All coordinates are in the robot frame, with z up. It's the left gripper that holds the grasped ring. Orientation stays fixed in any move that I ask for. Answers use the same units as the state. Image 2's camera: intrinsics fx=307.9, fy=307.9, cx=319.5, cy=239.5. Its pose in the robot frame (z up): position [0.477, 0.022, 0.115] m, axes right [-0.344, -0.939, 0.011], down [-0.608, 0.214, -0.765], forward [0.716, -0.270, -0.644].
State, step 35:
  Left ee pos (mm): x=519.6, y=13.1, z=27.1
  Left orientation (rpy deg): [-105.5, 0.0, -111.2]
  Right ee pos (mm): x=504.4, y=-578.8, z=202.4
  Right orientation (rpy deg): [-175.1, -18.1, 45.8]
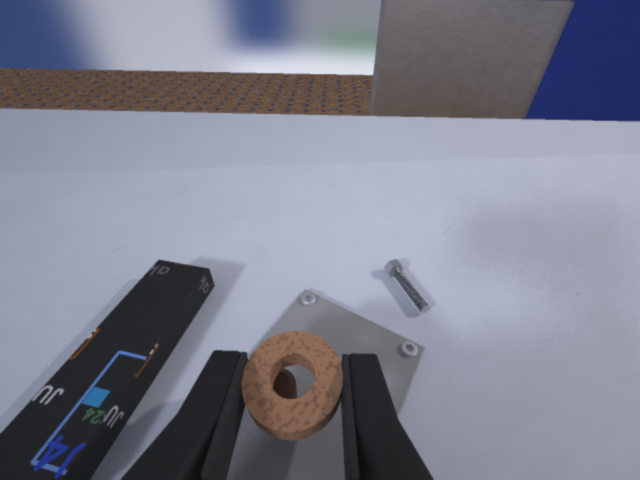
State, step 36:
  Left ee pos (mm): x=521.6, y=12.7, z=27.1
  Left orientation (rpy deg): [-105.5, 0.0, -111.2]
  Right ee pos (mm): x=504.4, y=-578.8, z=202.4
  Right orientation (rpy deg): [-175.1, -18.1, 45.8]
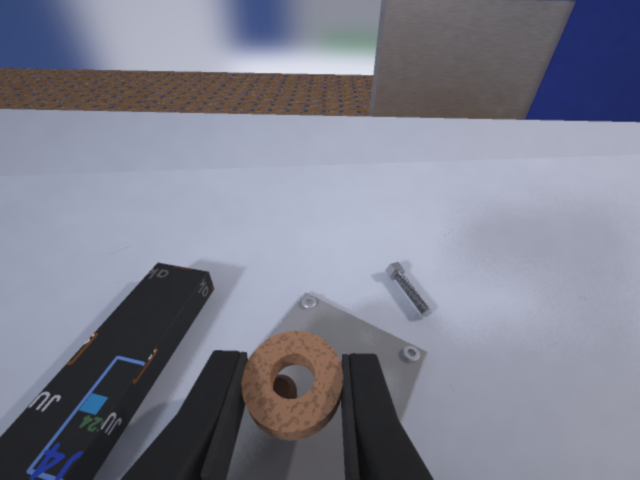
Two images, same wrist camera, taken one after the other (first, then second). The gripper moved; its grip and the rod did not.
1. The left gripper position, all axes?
x=521.6, y=12.7, z=27.1

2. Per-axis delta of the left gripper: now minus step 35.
x=2.0, y=-0.4, z=0.0

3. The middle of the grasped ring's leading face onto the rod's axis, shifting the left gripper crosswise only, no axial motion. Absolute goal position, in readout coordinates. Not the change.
x=523.6, y=17.1, z=27.1

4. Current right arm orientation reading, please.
[-175.1, -18.1, 45.8]

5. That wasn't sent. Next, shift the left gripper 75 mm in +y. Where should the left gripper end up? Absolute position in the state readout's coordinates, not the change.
x=521.6, y=87.7, z=27.1
